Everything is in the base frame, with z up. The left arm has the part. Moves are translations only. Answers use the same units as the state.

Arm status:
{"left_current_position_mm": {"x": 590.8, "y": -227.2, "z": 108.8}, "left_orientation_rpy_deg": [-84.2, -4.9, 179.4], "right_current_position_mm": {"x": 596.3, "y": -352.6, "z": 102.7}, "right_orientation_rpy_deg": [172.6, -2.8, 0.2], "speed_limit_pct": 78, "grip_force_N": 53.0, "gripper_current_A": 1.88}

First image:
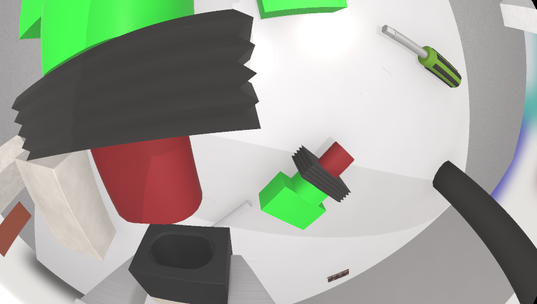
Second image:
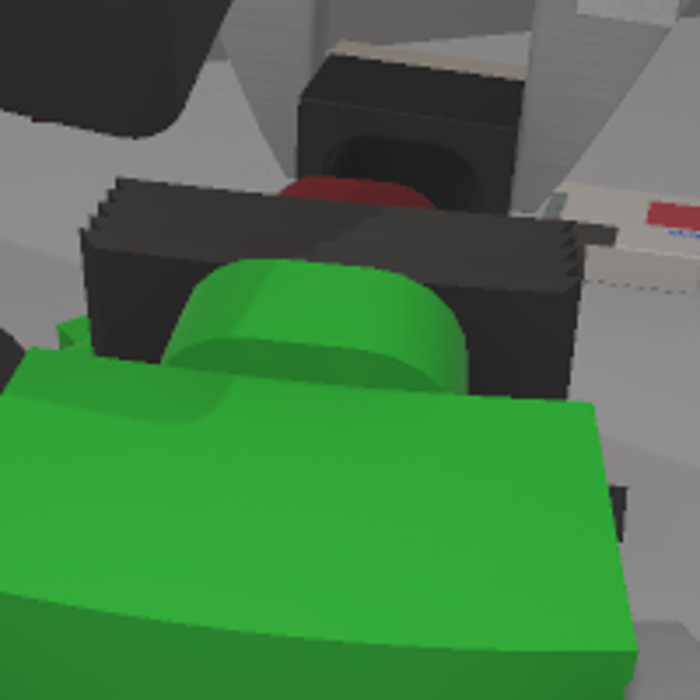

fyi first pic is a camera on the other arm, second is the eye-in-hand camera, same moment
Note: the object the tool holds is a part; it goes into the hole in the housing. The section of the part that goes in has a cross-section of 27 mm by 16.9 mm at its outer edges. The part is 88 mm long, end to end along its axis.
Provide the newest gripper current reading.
1.88 A
